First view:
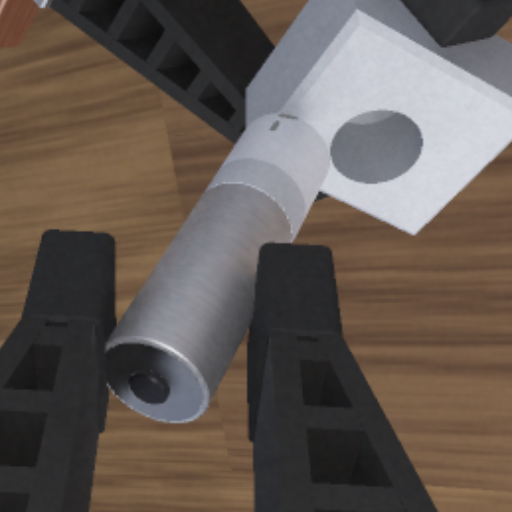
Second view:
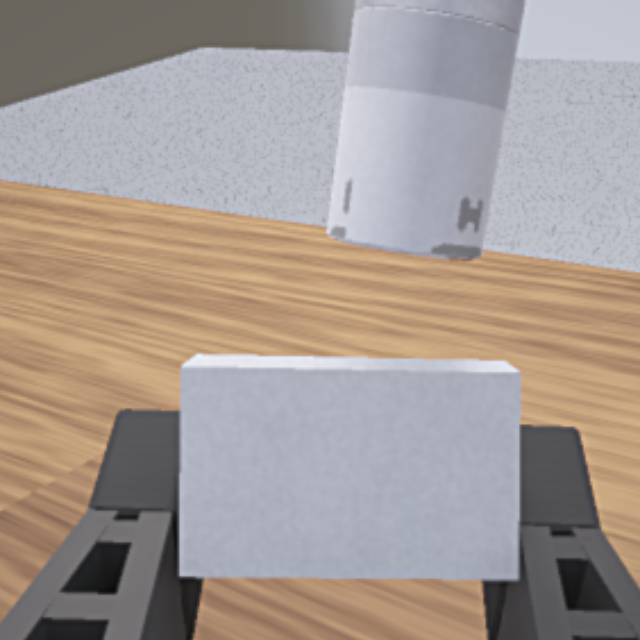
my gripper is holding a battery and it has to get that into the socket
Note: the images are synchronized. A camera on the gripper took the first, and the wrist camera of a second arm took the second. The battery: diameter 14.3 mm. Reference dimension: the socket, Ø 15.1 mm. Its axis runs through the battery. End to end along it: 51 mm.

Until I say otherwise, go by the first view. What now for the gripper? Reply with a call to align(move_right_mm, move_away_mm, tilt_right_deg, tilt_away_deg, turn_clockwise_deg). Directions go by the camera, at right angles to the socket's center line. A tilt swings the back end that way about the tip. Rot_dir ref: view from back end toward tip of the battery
align(14.2, 9.1, 19, 8, 0)
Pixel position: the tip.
(285, 154)
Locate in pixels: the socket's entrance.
(376, 148)
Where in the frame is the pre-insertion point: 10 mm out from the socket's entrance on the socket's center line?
(382, 188)
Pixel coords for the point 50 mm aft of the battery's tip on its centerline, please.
(151, 383)
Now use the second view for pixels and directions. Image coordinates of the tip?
(403, 249)
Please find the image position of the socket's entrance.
(369, 384)
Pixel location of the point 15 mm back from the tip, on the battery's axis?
(430, 71)
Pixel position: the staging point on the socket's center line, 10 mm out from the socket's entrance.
(370, 291)
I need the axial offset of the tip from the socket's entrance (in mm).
10 mm
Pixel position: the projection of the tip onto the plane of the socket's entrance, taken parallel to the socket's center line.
(402, 356)
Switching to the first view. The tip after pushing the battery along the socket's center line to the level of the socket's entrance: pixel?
(283, 115)
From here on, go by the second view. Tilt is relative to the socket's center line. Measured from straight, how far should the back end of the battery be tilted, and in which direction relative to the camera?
19.0°, away from the camera
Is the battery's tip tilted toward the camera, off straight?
No.
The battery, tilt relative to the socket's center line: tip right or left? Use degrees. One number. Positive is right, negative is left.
-7.8
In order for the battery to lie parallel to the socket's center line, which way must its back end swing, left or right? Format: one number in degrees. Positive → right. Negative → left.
-7.8
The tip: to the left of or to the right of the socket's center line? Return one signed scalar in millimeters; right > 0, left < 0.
+3
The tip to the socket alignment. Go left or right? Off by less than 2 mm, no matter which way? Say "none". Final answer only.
left
